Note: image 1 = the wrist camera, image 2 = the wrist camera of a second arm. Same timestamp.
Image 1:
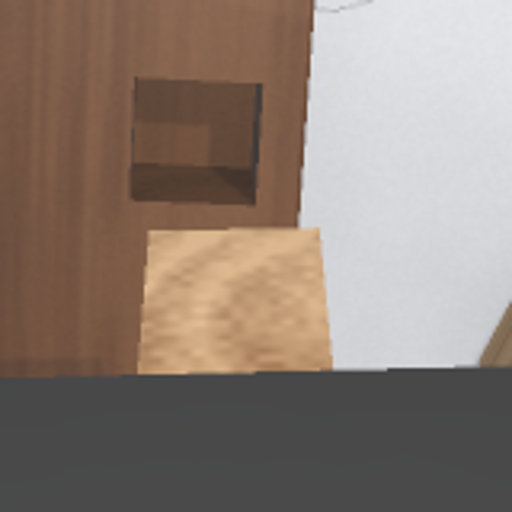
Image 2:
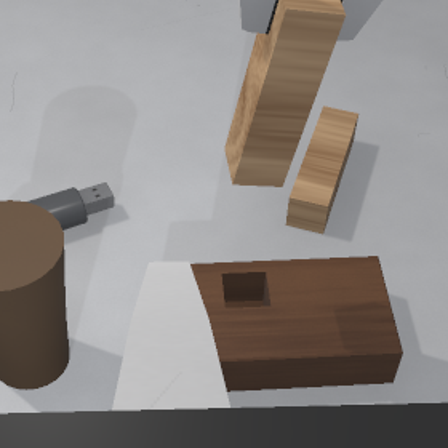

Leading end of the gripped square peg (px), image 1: (236, 301)
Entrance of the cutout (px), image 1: (195, 142)
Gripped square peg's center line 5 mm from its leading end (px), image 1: (236, 332)
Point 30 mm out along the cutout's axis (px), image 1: (198, 224)
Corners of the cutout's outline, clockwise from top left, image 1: (134, 77), (263, 84), (255, 206), (129, 200)
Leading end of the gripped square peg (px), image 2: (253, 167)
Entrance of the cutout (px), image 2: (246, 289)
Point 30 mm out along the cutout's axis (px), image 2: (250, 226)
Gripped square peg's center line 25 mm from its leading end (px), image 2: (275, 98)
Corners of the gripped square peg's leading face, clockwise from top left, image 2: (224, 148), (272, 151), (282, 187), (232, 184)
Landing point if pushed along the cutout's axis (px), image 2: (244, 282)
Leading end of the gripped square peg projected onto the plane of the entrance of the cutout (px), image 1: (223, 142)

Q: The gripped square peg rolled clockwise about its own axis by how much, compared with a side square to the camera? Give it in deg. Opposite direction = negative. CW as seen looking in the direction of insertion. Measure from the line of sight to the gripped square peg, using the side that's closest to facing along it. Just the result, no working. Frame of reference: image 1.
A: -0.6

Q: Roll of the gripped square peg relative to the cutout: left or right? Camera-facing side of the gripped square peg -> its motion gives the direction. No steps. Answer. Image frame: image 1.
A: Left

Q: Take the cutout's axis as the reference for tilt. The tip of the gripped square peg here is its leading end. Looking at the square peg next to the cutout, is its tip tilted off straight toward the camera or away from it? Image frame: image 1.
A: Its tip is tilted off toward the camera.

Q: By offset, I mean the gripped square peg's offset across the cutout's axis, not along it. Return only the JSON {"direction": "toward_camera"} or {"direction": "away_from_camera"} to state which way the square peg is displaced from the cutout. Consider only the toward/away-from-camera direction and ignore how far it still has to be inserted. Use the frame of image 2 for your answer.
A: {"direction": "away_from_camera"}

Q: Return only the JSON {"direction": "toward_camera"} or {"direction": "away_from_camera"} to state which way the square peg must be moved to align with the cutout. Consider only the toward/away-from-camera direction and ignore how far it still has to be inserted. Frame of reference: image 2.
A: {"direction": "toward_camera"}
